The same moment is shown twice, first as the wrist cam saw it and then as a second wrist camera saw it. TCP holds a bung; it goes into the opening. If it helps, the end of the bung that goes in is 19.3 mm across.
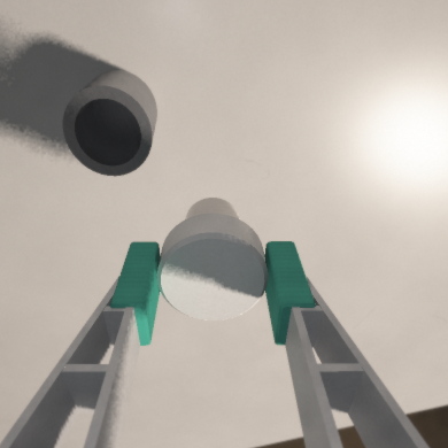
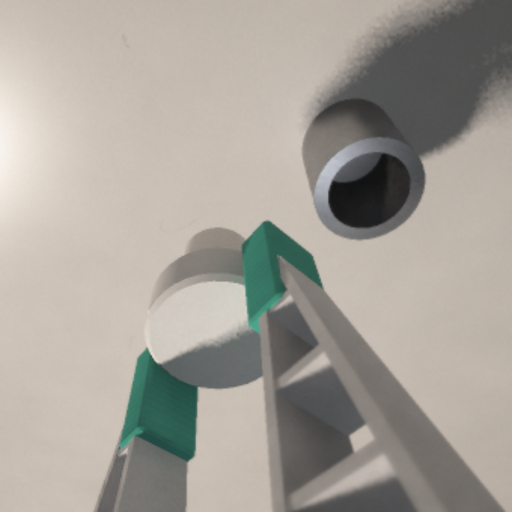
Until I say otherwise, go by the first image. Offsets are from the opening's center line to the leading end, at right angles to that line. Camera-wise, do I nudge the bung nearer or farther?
nearer
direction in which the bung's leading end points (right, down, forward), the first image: [0.00, -0.60, 0.80]
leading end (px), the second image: (217, 260)
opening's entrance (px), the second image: (368, 192)
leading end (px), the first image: (212, 222)
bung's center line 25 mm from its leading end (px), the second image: (217, 323)
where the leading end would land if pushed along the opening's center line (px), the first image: (208, 199)

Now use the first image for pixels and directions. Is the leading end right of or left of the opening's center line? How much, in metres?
right, 0.0341 m

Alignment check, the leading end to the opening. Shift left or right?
left
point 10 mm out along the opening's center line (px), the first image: (102, 143)
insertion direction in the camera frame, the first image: [-0.07, -0.59, 0.80]
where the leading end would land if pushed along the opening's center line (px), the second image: (220, 225)

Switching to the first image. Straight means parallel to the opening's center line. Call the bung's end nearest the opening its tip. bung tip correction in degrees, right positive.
-4
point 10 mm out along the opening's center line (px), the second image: (377, 211)
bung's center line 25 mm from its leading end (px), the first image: (212, 270)
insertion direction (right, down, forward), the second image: [0.04, -0.65, 0.76]
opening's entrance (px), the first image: (108, 133)
